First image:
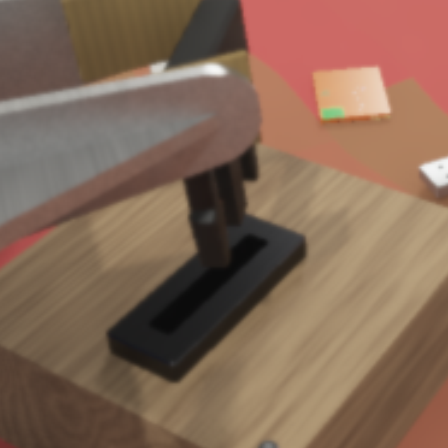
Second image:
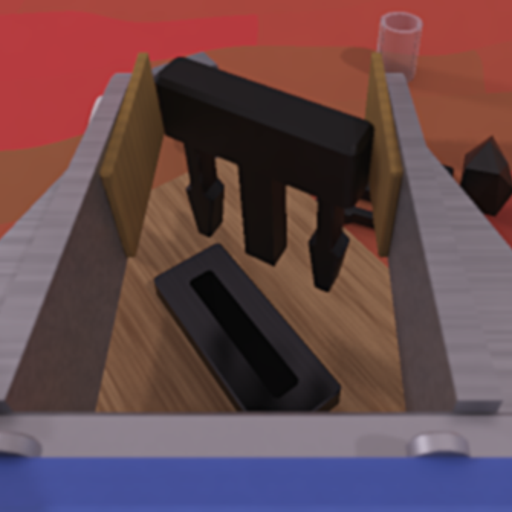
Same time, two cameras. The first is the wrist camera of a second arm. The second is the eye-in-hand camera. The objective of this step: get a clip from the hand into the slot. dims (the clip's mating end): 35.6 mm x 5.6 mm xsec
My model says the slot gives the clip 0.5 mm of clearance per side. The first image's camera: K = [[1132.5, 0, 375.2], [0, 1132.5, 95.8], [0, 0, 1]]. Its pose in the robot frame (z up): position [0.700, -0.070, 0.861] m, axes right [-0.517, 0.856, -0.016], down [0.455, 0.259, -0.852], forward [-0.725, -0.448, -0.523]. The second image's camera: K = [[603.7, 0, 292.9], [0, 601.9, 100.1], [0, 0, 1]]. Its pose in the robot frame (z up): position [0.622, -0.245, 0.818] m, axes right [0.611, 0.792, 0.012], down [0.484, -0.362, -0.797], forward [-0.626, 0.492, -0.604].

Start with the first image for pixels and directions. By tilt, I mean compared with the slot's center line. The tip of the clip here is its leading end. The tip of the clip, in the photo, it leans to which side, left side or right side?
right
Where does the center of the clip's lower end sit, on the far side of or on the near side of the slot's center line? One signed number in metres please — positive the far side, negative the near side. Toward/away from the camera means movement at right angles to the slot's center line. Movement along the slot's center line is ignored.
-0.0051
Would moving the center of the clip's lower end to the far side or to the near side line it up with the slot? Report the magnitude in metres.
0.0051 m to the far side
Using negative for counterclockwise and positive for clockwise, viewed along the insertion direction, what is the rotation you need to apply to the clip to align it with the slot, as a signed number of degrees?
+24°
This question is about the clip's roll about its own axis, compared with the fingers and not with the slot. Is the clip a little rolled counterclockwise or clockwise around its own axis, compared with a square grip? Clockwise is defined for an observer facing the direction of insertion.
clockwise
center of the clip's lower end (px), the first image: (231, 217)
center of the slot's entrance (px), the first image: (211, 281)
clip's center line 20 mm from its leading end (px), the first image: (217, 139)
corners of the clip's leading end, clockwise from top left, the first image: (235, 172), (260, 172), (227, 267), (200, 267)
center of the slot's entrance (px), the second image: (240, 328)
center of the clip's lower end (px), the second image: (266, 251)
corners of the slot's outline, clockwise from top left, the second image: (187, 281), (210, 268), (301, 381), (276, 401)
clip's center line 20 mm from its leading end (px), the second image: (263, 190)
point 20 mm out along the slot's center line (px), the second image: (236, 273)
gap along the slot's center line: 0.0210 m
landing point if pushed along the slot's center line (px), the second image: (267, 309)
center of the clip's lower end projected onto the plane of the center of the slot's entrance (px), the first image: (239, 292)
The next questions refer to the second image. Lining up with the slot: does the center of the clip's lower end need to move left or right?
left
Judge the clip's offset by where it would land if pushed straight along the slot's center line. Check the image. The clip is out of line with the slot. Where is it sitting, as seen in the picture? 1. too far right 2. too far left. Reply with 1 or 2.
1
